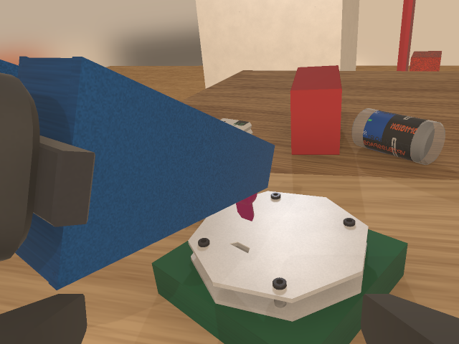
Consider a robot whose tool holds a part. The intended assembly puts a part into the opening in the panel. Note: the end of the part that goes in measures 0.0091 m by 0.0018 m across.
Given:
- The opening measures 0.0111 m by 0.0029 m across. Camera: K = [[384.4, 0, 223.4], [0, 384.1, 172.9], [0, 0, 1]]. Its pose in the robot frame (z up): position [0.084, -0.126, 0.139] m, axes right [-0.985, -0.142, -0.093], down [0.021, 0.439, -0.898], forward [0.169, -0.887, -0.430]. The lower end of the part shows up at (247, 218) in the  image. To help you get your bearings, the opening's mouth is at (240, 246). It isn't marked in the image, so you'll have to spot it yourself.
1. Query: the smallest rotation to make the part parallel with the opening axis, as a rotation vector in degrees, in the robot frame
[3, -4, 0]
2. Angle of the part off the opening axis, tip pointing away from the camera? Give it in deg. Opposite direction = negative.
2
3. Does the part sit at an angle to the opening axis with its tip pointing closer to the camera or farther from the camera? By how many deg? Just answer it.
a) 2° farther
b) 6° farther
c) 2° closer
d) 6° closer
a
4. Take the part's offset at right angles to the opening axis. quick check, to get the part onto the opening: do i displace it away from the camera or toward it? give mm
away from the camera, 2.2 mm
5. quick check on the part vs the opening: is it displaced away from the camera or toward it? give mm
toward the camera, 2.2 mm
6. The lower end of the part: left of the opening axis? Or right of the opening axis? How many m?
0.0040 m right
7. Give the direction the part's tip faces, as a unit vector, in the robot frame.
[-0.07, -0.05, -1.00]
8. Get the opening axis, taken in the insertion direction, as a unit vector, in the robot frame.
[0.00, 0.00, -1.00]
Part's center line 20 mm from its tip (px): (240, 179)
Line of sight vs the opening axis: 54°
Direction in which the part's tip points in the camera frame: [0.17, 0.87, 0.46]
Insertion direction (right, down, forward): [0.09, 0.90, 0.43]
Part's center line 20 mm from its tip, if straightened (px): (244, 178)
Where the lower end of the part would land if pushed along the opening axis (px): (250, 248)
